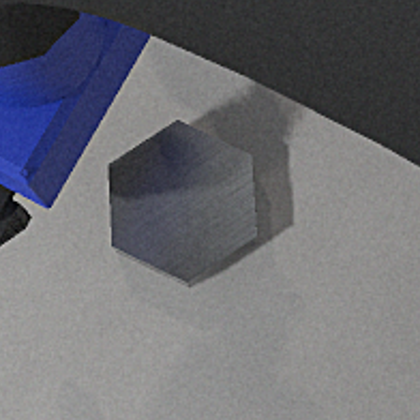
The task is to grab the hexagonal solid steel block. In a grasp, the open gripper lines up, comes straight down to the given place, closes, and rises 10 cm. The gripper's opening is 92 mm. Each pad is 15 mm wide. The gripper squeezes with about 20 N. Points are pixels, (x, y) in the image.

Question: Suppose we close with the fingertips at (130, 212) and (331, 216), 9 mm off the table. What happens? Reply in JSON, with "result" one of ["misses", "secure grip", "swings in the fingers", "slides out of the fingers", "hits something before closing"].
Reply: {"result": "hits something before closing"}
